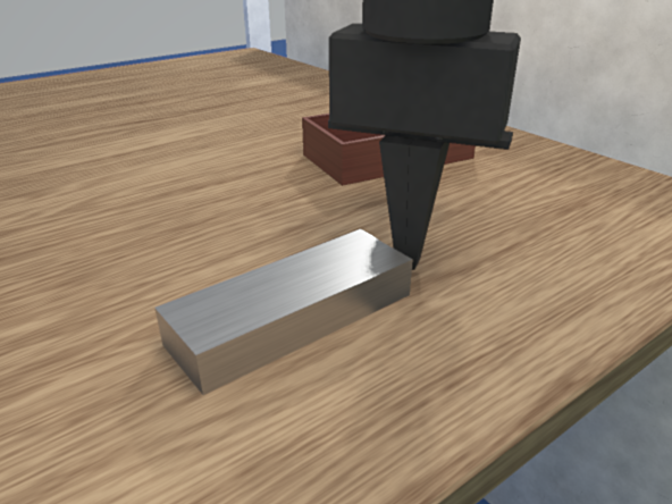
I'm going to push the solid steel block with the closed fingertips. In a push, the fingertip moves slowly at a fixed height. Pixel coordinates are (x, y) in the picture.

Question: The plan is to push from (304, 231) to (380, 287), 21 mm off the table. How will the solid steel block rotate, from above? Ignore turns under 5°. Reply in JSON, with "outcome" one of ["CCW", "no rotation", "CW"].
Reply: {"outcome": "CW"}
